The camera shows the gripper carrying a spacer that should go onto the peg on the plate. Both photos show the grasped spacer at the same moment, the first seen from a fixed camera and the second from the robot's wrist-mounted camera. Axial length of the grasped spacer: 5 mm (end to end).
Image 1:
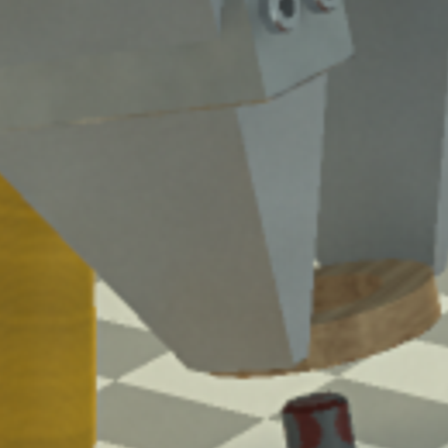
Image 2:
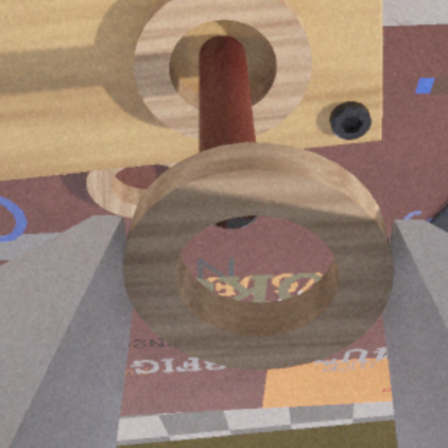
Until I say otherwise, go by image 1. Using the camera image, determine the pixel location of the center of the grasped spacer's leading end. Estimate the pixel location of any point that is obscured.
(317, 339)
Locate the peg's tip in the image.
(313, 398)
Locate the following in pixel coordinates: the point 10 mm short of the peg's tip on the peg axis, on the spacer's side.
(298, 309)
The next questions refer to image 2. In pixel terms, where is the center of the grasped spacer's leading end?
(256, 246)
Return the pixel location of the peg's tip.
(231, 209)
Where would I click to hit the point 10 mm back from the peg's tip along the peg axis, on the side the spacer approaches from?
(235, 272)
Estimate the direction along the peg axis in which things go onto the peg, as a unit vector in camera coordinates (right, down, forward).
[-0.02, -0.52, 0.85]
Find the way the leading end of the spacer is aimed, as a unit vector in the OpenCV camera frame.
[0.05, -0.51, 0.86]
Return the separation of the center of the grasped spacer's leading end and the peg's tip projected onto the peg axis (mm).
6.1 mm
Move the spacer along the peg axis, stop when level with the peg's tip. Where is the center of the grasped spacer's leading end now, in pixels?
(253, 209)
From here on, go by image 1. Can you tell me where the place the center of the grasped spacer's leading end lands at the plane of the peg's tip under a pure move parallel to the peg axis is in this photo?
(326, 393)
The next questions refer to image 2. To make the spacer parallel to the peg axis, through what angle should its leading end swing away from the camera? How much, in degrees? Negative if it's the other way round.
-1
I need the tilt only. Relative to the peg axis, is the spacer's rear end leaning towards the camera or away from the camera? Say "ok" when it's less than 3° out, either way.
ok
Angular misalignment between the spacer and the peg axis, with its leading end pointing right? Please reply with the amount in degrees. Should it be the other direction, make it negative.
4
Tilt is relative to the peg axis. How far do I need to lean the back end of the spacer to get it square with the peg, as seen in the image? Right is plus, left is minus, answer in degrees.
4°
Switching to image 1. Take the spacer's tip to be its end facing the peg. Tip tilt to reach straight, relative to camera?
3° toward the camera.
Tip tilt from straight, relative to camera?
3° away from the camera.
